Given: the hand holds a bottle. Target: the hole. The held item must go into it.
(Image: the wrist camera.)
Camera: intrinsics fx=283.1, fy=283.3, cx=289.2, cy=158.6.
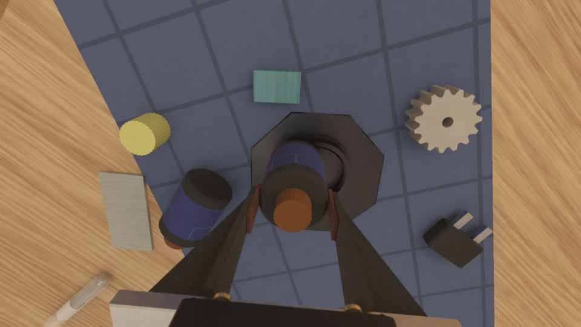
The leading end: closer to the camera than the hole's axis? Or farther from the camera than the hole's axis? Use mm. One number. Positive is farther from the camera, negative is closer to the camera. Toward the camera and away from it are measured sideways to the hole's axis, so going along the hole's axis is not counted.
-10

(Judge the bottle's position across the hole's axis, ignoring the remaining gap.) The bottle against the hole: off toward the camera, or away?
toward the camera
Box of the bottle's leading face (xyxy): [271, 142, 320, 186]
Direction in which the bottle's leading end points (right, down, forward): [0.05, -0.38, 0.92]
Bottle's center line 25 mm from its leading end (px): [294, 181]

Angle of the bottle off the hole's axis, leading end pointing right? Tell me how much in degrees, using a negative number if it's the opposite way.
0
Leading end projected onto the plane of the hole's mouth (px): [296, 161]
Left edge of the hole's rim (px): [288, 175]
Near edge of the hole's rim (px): [316, 148]
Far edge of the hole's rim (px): [316, 198]
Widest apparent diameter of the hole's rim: 55 px
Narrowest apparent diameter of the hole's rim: 50 px
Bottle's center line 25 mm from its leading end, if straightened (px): [294, 181]
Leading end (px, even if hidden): [295, 165]
